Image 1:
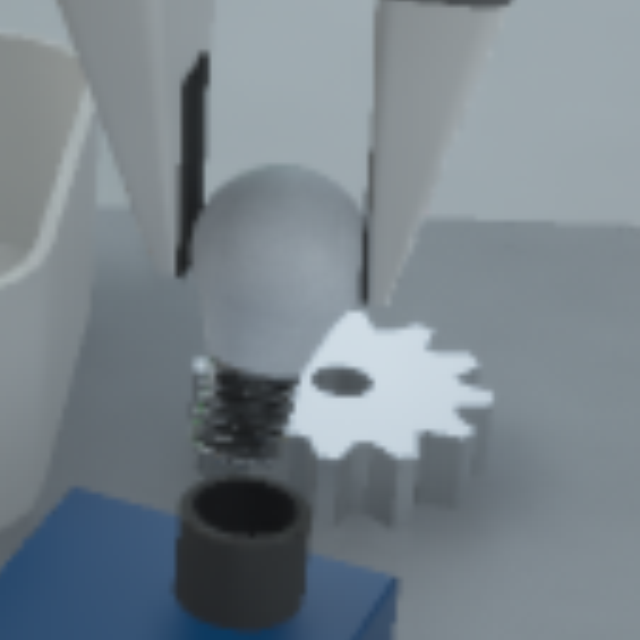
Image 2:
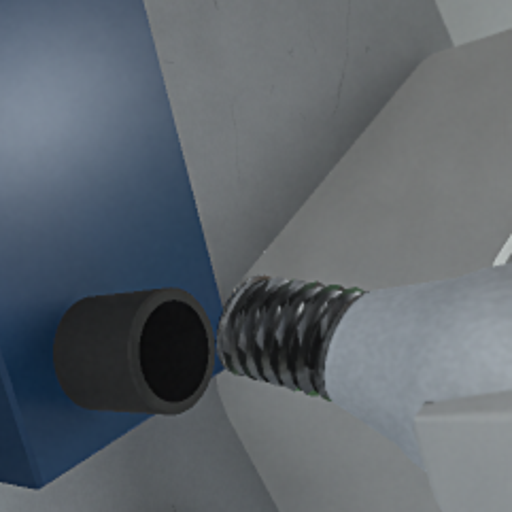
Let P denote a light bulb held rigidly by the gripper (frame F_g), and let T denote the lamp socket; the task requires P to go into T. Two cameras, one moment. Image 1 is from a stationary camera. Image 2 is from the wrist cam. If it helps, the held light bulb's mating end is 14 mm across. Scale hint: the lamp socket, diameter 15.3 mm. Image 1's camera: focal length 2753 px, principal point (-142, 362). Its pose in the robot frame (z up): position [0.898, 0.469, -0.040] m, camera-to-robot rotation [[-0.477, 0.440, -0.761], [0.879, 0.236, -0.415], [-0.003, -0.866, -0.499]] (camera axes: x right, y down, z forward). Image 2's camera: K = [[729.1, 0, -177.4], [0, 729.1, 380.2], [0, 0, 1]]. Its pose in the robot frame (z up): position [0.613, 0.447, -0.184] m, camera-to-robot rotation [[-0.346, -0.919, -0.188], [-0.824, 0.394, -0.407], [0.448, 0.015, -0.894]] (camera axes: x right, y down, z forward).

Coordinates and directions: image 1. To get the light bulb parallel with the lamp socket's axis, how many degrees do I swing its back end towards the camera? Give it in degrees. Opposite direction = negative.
+13
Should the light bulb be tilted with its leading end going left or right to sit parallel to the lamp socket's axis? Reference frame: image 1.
Right
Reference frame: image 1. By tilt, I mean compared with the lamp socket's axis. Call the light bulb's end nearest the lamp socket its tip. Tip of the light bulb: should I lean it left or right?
Right.
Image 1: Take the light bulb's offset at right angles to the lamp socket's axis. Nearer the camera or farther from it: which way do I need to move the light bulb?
Farther from it.
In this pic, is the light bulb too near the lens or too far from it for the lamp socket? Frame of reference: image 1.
Too near
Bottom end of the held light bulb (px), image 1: (234, 450)
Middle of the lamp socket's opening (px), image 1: (245, 507)
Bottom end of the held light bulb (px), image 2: (247, 324)
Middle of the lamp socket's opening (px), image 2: (175, 351)
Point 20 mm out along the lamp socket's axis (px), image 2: (317, 347)
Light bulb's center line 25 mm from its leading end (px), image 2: (473, 372)
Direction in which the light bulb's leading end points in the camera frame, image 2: [-0.47, -0.27, 0.84]
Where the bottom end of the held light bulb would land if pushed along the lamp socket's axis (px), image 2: (174, 328)
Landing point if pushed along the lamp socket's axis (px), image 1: (229, 515)
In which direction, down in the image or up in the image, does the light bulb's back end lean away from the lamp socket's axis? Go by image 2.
Down
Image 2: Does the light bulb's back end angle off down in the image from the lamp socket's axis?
Yes
